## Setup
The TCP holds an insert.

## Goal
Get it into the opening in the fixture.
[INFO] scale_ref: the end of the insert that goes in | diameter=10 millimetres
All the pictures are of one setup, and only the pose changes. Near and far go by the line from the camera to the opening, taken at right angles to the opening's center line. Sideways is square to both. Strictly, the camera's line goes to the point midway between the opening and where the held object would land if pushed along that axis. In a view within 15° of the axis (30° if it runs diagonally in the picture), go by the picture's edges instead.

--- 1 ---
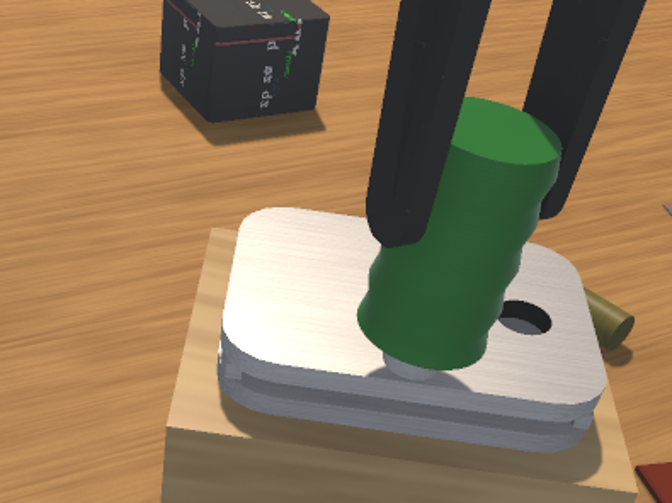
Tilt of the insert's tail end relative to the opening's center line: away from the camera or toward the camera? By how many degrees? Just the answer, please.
2.0 degrees away

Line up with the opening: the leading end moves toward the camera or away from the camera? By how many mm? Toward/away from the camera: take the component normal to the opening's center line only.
29.2 mm away

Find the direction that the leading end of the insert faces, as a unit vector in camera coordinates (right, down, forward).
[-0.18, 0.74, 0.65]

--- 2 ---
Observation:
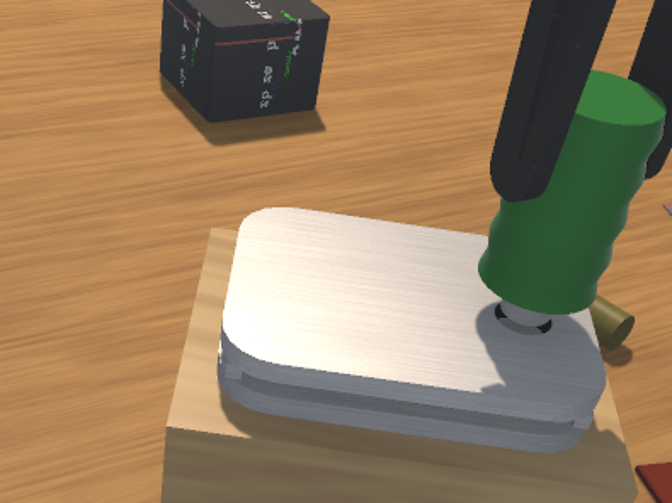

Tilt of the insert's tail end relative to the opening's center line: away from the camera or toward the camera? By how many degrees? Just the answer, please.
0.1 degrees away

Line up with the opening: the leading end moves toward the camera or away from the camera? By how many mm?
0.3 mm toward

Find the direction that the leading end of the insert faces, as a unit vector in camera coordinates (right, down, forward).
[-0.12, 0.74, 0.66]

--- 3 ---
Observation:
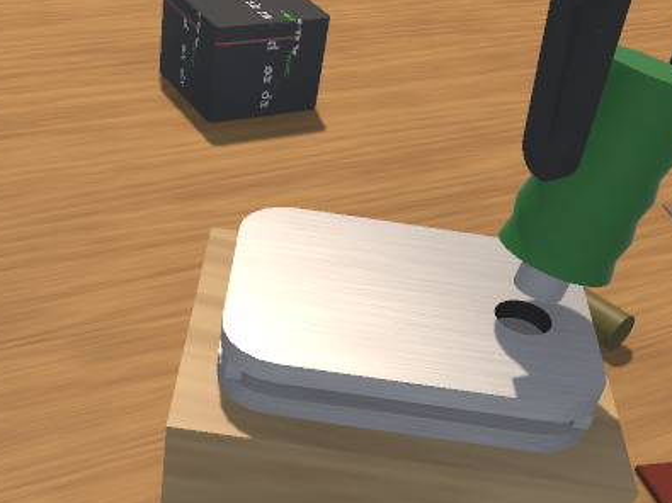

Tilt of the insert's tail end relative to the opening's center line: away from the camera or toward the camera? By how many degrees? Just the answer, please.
11.1 degrees away

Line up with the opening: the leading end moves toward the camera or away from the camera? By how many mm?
1.8 mm toward

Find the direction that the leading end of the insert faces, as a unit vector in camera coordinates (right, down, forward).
[-0.29, 0.79, 0.54]

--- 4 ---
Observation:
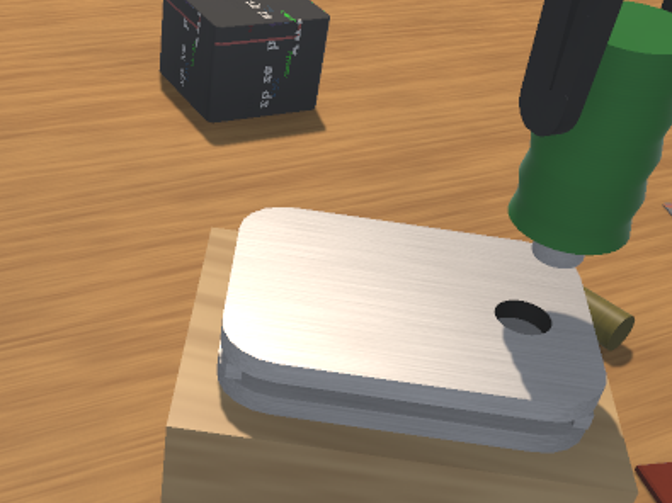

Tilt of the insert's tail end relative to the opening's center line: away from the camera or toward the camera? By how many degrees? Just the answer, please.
2.3 degrees toward

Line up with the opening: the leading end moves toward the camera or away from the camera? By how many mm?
5.9 mm toward

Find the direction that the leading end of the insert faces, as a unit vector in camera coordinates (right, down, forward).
[-0.08, 0.72, 0.69]

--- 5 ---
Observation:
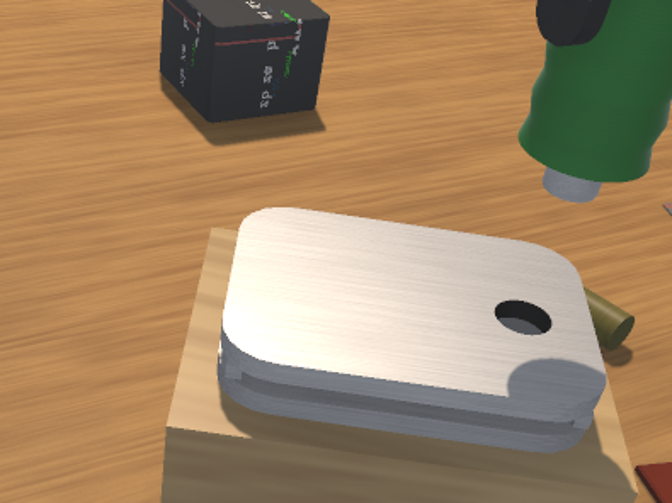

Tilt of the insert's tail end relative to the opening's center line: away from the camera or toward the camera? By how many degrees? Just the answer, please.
0.0 degrees

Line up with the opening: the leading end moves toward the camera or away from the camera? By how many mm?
0.0 mm

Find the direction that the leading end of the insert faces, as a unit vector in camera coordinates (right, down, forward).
[-0.12, 0.74, 0.66]

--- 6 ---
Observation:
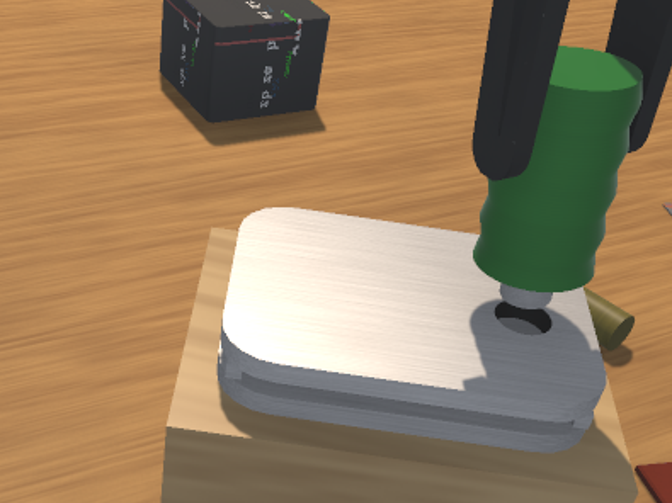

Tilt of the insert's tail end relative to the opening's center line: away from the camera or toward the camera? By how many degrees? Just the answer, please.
1.7 degrees away

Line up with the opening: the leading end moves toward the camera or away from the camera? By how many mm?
0.9 mm toward

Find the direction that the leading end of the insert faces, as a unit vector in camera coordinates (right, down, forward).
[-0.04, 0.78, 0.62]

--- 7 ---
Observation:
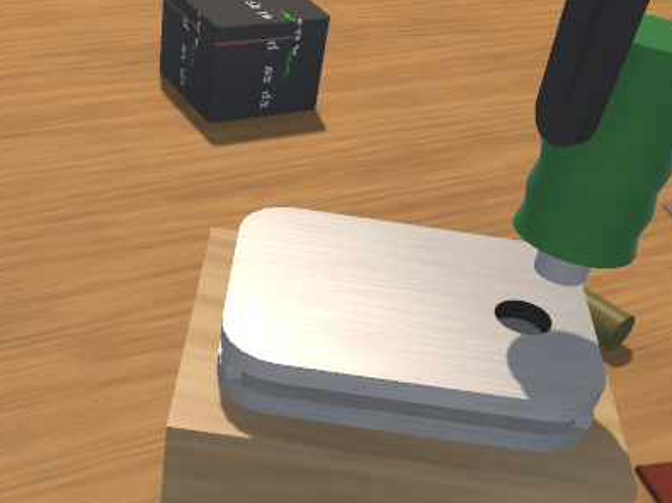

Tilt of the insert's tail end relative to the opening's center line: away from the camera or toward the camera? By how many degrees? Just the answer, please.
5.0 degrees away

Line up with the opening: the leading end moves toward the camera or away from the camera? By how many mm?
1.4 mm away

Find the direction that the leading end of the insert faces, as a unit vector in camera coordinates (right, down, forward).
[-0.17, 0.78, 0.60]

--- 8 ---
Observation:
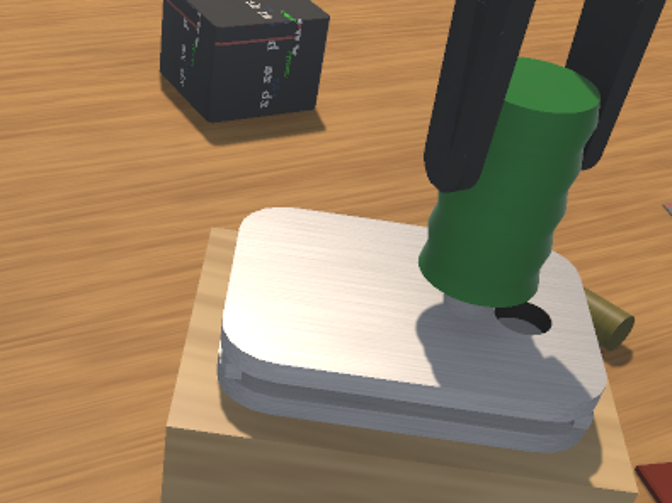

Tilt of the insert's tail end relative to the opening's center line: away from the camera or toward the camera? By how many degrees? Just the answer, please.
0.0 degrees

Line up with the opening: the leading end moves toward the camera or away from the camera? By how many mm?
5.3 mm away

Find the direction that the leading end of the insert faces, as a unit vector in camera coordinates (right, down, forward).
[-0.12, 0.74, 0.66]
